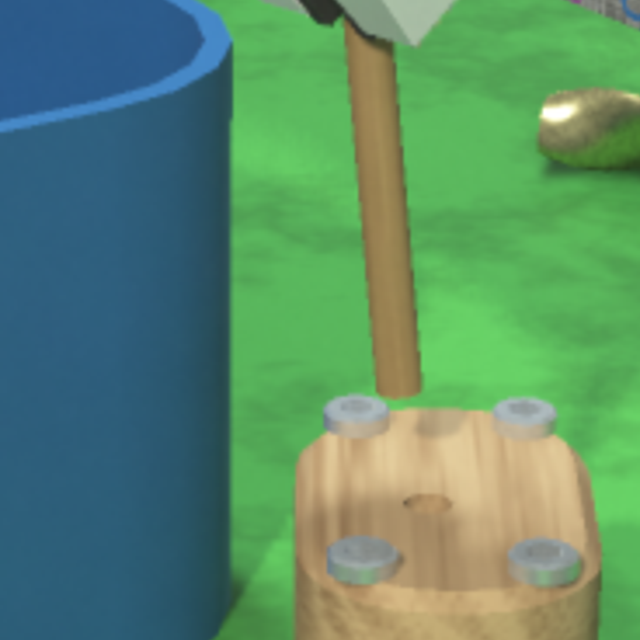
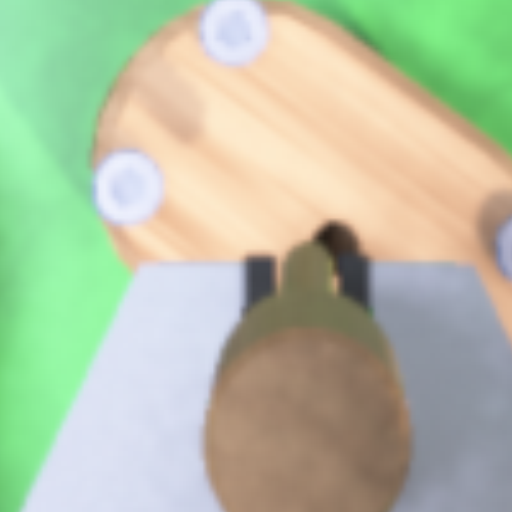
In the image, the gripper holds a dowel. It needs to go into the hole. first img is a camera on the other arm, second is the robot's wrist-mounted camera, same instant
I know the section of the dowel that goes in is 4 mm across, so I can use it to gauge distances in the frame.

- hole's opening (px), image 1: x=428, y=503
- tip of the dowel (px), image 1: x=399, y=390
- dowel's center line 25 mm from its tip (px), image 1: x=375, y=107
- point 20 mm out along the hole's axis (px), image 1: x=434, y=285
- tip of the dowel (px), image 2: x=307, y=268
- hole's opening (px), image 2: x=335, y=248
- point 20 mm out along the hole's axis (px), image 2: x=362, y=263
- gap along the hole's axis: 9.6 mm
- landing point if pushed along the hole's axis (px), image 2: x=296, y=261
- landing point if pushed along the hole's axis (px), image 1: x=397, y=493
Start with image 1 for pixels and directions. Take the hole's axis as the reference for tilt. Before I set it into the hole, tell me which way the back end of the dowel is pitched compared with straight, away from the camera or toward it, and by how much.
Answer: Away from the camera by 2.2°
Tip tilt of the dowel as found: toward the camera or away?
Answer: As found, the tip is tilted 2.2° toward the camera.
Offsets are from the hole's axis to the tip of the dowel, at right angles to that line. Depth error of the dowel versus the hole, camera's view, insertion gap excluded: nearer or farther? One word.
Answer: farther
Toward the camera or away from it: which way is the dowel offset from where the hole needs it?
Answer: Away
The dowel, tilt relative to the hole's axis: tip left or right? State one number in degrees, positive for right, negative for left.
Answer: +5.9
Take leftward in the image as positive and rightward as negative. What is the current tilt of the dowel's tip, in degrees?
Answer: -5.9°
